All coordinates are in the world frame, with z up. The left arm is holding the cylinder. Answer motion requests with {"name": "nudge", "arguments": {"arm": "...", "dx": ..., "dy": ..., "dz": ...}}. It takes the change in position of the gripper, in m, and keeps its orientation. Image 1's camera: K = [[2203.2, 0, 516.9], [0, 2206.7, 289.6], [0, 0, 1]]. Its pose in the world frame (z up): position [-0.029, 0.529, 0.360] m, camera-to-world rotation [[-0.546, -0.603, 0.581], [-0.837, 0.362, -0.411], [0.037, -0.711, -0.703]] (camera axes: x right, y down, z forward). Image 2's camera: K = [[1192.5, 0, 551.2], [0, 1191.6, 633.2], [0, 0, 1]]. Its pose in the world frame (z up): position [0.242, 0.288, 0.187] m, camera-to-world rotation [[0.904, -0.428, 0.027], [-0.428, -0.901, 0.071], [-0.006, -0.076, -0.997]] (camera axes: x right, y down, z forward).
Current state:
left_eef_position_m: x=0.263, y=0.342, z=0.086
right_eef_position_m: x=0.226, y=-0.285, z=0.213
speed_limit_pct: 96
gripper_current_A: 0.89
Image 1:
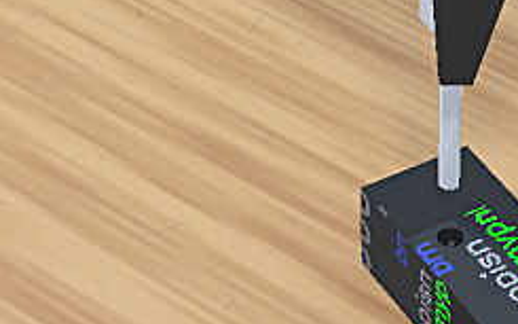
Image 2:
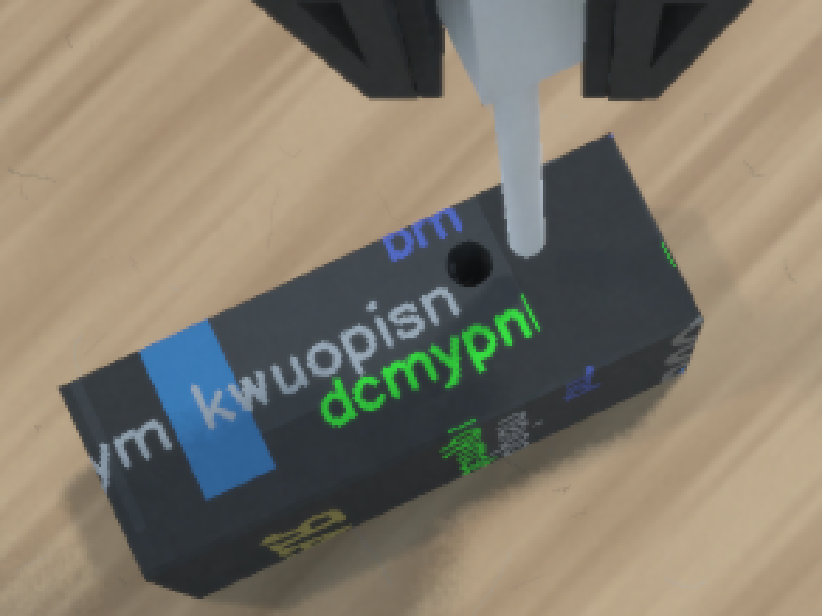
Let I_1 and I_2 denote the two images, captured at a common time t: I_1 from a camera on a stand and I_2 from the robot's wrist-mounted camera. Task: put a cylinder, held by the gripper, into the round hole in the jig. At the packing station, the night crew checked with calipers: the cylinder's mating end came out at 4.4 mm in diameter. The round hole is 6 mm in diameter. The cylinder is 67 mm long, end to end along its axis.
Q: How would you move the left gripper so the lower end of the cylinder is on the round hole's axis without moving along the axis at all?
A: {"name": "nudge", "arguments": {"arm": "left", "dx": -0.007, "dy": 0.004, "dz": 0.000}}
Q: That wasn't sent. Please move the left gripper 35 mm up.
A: {"name": "nudge", "arguments": {"arm": "left", "dx": 0.000, "dy": 0.000, "dz": 0.035}}
